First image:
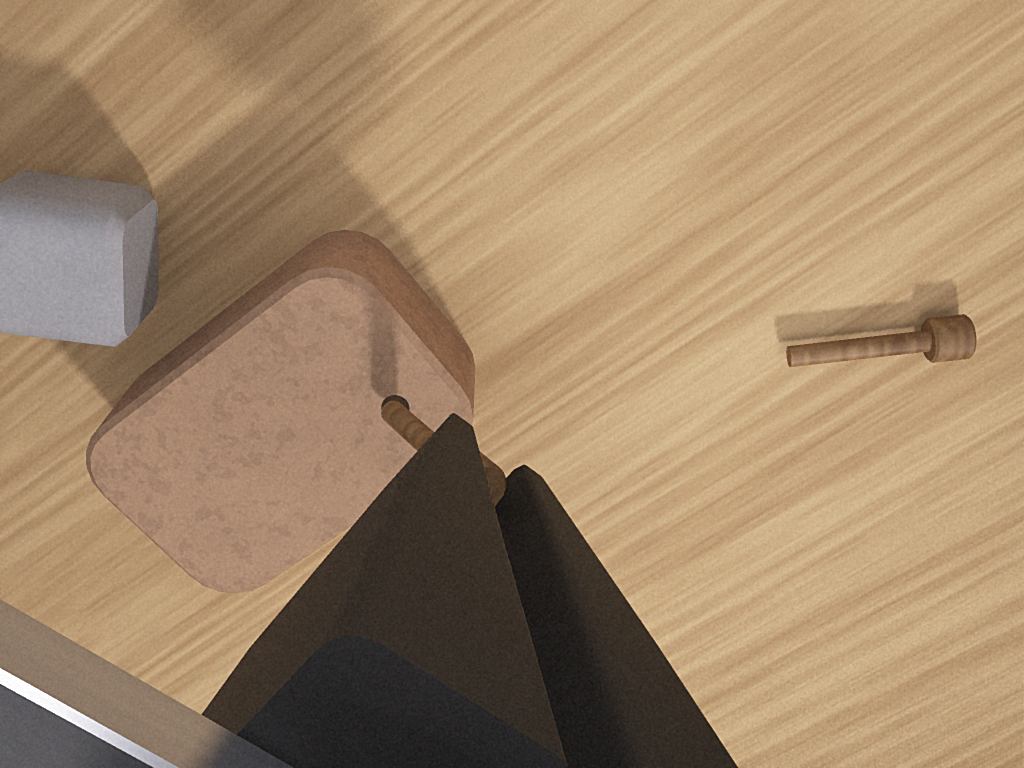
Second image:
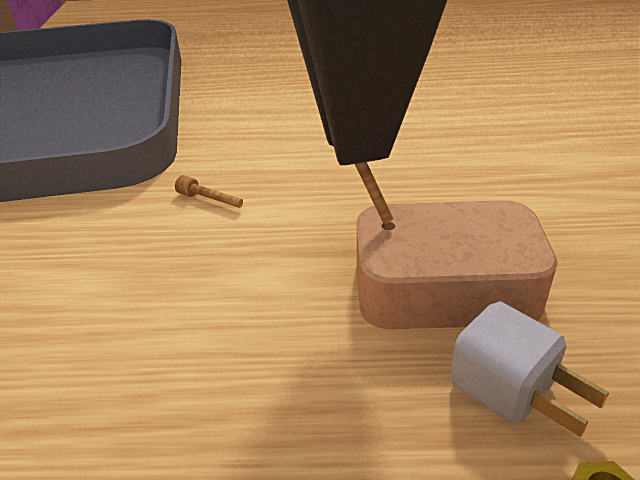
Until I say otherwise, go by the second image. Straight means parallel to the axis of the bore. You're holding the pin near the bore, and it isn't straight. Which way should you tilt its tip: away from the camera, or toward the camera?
away
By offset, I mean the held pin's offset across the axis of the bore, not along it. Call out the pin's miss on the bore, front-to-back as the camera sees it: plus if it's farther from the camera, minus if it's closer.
-0.8 mm
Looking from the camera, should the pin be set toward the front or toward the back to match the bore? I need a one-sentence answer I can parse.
It should be set toward the back.
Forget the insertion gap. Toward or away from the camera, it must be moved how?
Away from the camera
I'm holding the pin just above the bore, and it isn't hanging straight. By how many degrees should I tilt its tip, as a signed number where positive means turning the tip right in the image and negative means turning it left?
-26°
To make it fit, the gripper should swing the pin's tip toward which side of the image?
Left
